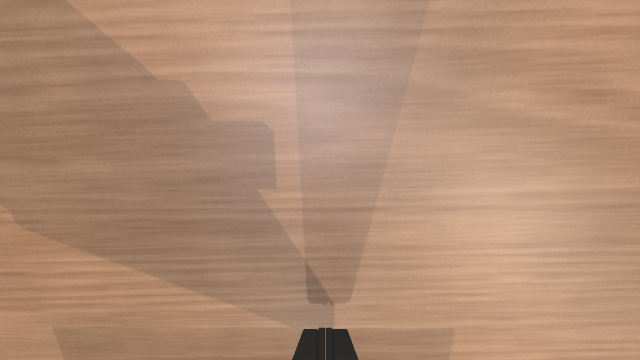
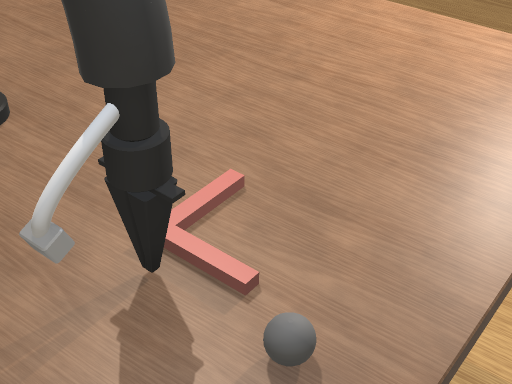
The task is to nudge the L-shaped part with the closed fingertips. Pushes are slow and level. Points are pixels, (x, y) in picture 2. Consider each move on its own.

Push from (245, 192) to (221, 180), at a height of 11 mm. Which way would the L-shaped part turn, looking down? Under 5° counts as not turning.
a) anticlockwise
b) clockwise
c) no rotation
a

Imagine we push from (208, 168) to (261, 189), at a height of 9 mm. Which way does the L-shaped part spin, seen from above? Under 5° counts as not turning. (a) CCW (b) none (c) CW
c

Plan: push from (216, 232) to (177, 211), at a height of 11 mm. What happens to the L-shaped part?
It slides along with almost no turn.

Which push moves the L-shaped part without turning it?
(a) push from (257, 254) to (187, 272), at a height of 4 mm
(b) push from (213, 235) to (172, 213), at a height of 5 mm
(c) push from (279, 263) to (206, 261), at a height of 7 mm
(b)

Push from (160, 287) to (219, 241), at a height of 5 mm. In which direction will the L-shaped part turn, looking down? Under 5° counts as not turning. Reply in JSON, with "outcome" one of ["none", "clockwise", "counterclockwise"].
{"outcome": "counterclockwise"}

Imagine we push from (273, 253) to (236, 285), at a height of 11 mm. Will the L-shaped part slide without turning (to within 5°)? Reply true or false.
false

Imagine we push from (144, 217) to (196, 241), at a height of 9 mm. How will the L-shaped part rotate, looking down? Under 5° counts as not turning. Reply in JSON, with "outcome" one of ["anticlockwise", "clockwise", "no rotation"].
{"outcome": "anticlockwise"}

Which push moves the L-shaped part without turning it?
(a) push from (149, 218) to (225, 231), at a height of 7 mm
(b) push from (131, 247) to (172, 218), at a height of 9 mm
(a)

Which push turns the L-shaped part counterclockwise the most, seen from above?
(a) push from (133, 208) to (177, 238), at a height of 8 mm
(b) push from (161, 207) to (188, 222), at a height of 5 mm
(a)

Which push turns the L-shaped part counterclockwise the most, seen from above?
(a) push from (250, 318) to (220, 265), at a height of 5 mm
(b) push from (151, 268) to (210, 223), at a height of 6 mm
(a)
